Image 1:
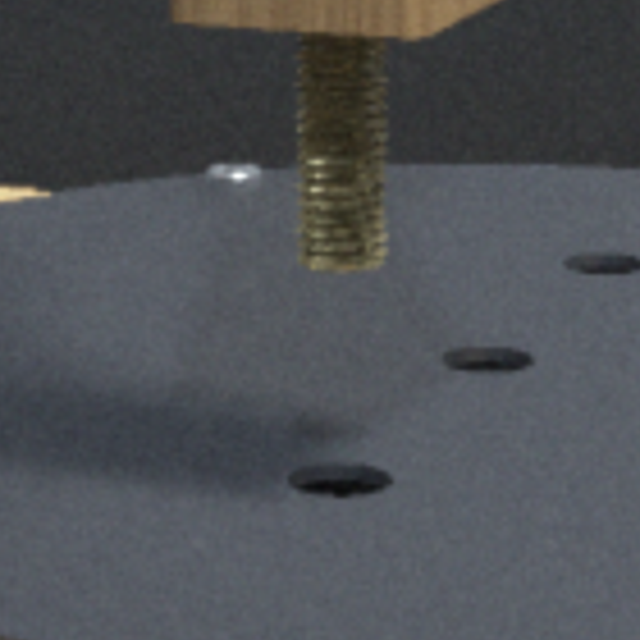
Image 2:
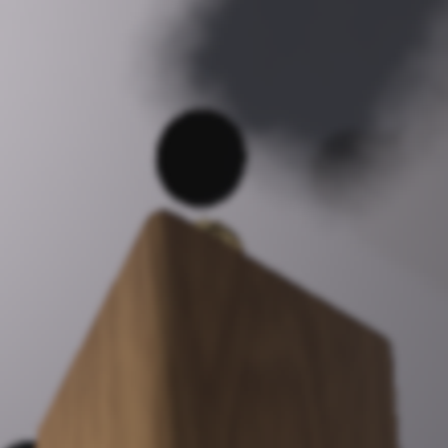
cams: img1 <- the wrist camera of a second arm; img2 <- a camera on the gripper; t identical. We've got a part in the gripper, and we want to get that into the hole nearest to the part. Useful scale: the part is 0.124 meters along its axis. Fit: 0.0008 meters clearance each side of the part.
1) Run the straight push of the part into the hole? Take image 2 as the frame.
Yes. It's lined up and straight, so guide it straight in.
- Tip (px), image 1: (341, 261)
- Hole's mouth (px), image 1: (340, 479)
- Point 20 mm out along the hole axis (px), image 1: (341, 265)
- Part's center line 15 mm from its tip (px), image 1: (341, 93)
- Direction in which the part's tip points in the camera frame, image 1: [0.02, 0.94, 0.33]
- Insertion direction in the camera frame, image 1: [0.02, 0.94, 0.33]
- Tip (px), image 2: (205, 261)
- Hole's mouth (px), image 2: (200, 159)
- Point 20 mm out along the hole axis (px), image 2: (205, 259)
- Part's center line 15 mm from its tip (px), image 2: (208, 348)
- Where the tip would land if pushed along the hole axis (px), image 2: (200, 159)
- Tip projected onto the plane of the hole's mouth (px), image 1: (340, 479)
